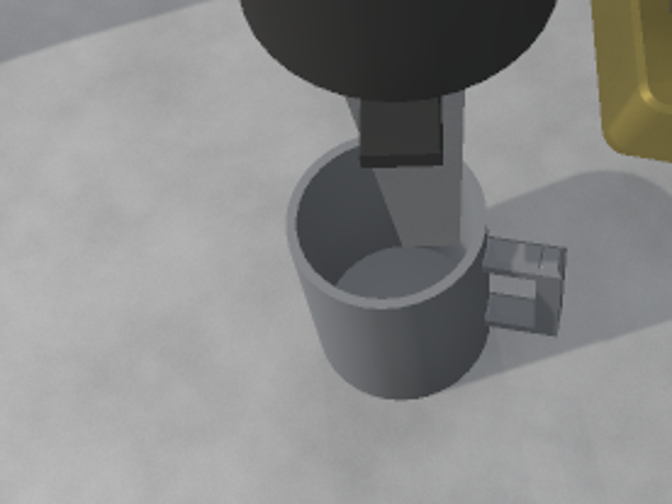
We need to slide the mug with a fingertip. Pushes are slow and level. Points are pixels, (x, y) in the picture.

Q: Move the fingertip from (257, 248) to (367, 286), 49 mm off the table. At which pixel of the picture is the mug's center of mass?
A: (414, 281)

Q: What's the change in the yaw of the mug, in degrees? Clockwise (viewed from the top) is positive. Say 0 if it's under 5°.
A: -15
